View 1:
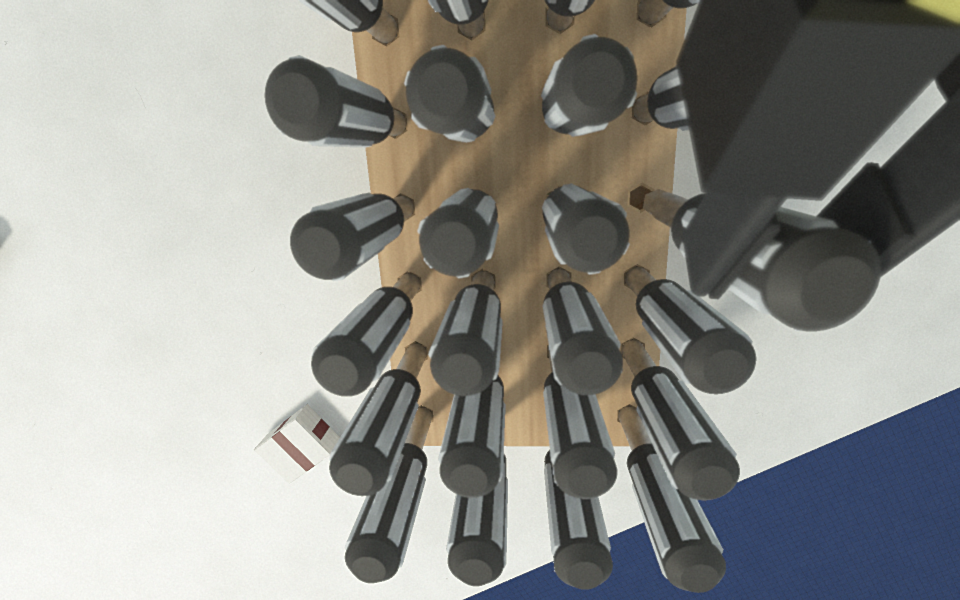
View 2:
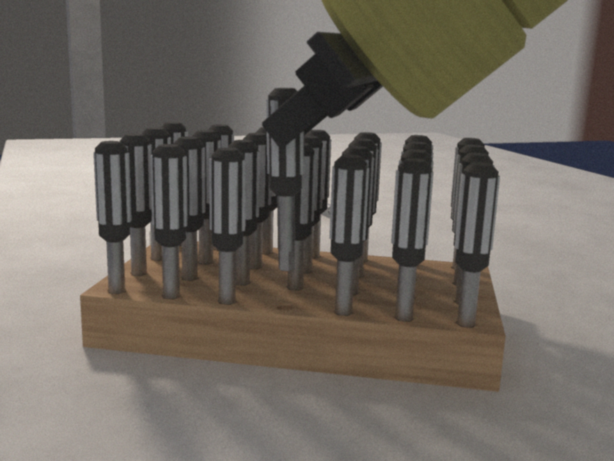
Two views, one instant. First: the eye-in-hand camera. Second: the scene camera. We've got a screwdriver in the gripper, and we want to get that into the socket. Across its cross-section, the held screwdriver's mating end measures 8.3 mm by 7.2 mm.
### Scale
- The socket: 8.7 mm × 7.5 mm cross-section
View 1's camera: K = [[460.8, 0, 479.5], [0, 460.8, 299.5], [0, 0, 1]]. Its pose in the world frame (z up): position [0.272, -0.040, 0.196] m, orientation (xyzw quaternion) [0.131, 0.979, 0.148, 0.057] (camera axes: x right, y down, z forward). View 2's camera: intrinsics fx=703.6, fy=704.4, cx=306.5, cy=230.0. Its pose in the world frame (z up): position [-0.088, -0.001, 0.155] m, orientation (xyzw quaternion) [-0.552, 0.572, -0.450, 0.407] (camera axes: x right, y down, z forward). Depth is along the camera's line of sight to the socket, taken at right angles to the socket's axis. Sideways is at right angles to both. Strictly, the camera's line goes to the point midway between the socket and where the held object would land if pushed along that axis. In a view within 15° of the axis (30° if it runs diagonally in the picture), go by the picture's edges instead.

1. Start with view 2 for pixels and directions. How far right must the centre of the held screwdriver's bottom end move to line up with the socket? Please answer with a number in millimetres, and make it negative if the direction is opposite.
-0.5
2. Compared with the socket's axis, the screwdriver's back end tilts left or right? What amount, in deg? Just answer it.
left, 2.0°
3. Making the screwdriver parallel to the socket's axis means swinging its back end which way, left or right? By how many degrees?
right, 2.0°
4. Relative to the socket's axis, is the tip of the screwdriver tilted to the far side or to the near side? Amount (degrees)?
near side, 0.3°
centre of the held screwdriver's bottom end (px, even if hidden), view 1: (655, 202)
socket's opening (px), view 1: (641, 197)
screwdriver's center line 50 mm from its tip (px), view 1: (724, 235)
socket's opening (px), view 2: (284, 306)
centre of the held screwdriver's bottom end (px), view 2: (286, 269)
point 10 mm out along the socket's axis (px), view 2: (285, 287)
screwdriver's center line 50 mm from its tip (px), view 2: (285, 166)
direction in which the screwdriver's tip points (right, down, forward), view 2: [0.00, 0.97, 0.26]
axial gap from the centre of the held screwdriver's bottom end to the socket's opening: 19.0 mm
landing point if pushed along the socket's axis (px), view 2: (285, 306)
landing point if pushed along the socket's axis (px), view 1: (639, 196)
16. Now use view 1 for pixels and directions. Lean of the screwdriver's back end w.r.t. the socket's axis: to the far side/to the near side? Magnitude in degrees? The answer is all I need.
far side, 0.8°
